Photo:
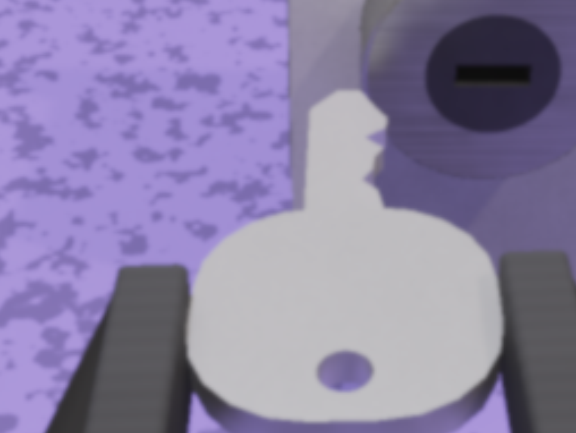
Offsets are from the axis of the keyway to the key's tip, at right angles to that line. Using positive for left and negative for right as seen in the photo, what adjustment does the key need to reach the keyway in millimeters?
-14 mm
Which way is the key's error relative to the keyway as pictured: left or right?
Left
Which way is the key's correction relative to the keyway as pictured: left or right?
Right
